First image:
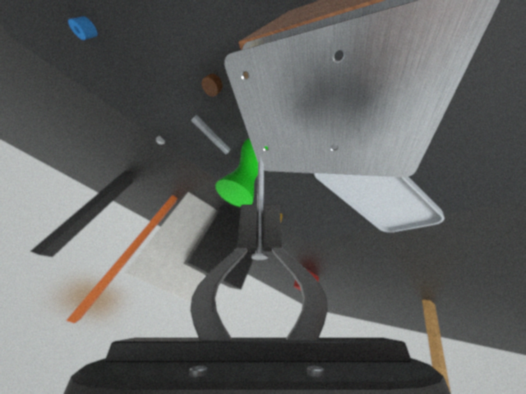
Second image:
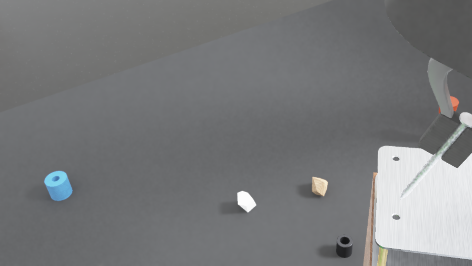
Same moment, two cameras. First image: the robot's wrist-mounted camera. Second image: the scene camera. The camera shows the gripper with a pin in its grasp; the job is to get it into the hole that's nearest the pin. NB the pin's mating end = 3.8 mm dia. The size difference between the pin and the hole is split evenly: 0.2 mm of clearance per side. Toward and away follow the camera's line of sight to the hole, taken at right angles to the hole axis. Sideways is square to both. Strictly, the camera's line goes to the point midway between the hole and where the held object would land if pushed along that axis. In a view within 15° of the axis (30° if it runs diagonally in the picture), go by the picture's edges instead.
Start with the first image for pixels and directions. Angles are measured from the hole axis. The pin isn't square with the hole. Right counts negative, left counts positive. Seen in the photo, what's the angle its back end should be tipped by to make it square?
20°
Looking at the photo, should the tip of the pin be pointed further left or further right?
It should be pointed further right.
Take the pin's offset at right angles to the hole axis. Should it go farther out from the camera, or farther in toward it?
Farther out from the camera, 1.6 mm.
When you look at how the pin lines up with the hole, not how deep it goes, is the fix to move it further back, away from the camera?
Yes
